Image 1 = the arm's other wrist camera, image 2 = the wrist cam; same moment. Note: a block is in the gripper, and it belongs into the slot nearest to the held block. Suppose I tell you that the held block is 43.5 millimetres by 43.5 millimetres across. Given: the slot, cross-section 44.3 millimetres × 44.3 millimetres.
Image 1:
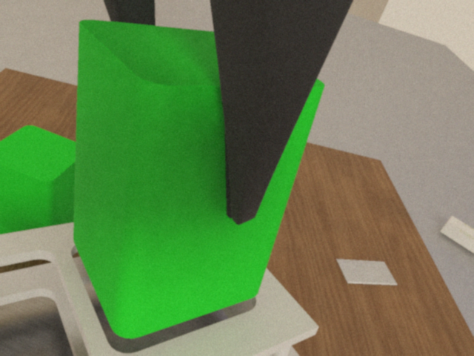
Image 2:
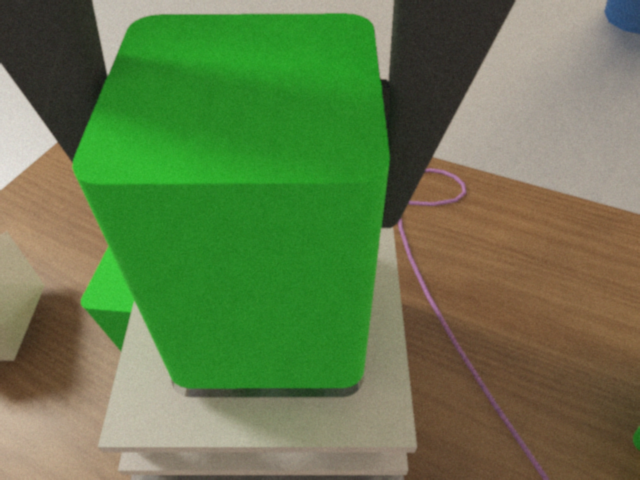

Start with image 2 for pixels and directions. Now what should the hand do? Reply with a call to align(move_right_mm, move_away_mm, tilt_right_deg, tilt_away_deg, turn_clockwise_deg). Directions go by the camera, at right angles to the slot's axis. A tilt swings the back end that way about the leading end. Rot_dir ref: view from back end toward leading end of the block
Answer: align(-0.2, 0.3, 0, 0, 0)

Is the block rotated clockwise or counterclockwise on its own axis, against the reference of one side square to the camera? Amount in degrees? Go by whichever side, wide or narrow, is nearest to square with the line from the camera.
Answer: Clockwise, 10 degrees

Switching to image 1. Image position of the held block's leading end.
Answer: (165, 262)

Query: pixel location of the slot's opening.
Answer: (163, 274)

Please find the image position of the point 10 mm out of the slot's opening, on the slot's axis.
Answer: (167, 248)

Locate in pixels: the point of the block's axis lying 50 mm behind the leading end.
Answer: (191, 103)

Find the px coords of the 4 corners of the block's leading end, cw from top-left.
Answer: (69, 232), (195, 209), (265, 293), (118, 344)

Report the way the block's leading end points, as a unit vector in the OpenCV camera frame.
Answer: [-0.21, 0.85, 0.48]

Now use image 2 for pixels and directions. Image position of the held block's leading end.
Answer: (271, 303)

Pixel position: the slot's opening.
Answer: (271, 313)

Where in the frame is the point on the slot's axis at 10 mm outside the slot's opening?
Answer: (268, 290)

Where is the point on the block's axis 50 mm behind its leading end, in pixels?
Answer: (250, 145)

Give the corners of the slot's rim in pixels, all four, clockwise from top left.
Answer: (195, 243), (357, 243), (365, 397), (167, 397)

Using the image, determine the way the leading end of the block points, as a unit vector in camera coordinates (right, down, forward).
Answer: [0.01, 0.64, 0.77]

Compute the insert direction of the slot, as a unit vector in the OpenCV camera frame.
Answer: [0.00, 0.64, 0.77]

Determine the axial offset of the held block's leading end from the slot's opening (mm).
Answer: 5 mm

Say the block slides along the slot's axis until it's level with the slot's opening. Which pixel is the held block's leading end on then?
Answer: (272, 313)

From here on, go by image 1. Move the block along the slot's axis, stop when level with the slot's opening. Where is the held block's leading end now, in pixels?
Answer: (163, 273)

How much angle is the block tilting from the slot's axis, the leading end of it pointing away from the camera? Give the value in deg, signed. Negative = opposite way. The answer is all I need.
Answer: 0
